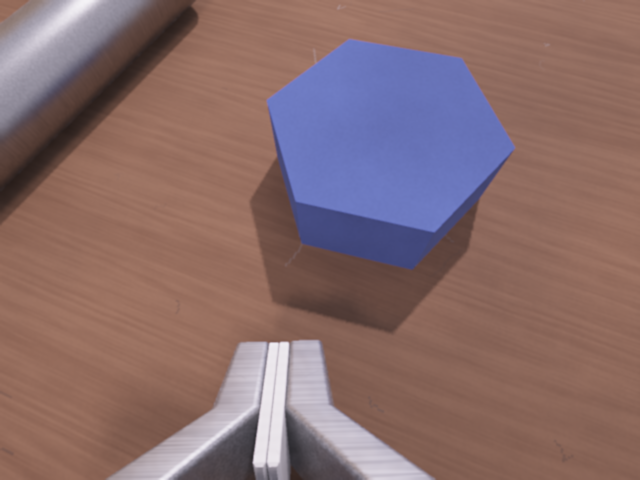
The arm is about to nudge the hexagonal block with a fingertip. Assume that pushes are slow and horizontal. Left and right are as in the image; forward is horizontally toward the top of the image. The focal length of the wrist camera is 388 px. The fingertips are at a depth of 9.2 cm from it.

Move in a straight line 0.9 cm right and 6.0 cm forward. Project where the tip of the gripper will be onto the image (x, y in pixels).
(321, 163)

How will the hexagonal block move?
It slides, and turns clockwise by about 20° (seen from above).
